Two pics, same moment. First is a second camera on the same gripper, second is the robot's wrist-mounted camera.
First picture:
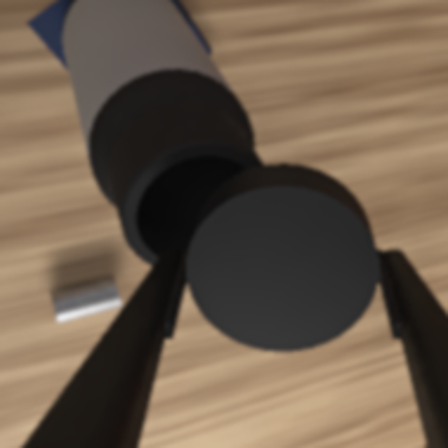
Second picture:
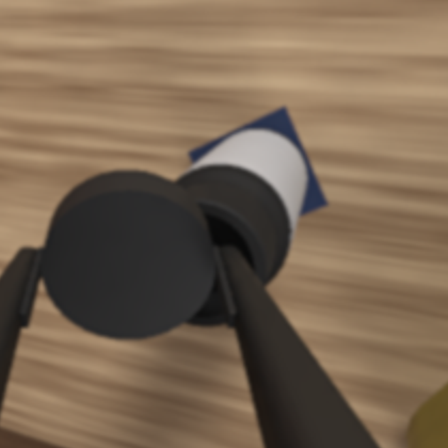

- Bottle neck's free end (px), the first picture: (201, 213)
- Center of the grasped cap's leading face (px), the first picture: (282, 246)
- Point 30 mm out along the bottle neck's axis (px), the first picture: (242, 306)
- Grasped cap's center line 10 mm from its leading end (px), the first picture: (282, 270)
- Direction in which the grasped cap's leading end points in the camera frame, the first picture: [0.00, -0.50, 0.87]
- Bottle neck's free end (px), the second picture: (197, 266)
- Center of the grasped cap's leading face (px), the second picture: (127, 244)
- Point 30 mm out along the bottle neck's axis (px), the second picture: (163, 317)
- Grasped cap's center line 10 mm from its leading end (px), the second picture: (127, 266)
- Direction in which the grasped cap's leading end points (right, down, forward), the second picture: [0.00, -0.50, 0.87]
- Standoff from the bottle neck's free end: 8.4 mm
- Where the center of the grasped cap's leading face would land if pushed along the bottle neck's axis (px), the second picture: (139, 234)
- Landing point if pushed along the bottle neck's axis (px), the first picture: (270, 224)

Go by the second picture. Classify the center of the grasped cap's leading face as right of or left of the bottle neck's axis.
Left

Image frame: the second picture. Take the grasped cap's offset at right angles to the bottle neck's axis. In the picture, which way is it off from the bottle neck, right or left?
left

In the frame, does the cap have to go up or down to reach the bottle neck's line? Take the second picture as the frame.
It has to go down in the frame.

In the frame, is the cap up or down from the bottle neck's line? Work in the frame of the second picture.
It's up from the line in the frame.

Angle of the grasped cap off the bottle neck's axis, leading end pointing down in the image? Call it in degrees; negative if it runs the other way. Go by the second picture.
-10
